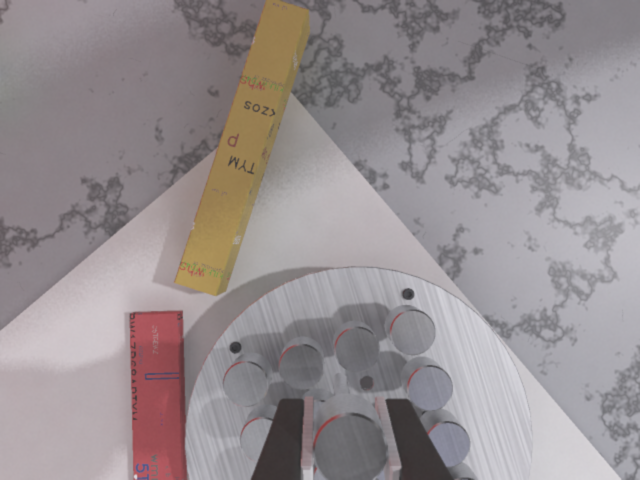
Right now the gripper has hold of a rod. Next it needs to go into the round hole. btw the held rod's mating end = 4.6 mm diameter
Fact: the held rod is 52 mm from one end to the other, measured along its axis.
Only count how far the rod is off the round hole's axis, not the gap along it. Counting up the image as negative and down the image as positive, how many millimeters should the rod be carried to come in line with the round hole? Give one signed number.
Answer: +11.6 mm

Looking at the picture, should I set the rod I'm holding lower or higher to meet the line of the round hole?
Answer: lower

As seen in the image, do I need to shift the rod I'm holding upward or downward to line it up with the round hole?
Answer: downward

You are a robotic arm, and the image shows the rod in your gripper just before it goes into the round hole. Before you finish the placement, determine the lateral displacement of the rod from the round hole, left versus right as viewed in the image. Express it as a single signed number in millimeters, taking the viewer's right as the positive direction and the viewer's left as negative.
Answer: -12.0 mm

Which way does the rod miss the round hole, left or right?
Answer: left

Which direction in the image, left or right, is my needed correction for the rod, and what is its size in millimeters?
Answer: Right, 12.0 mm
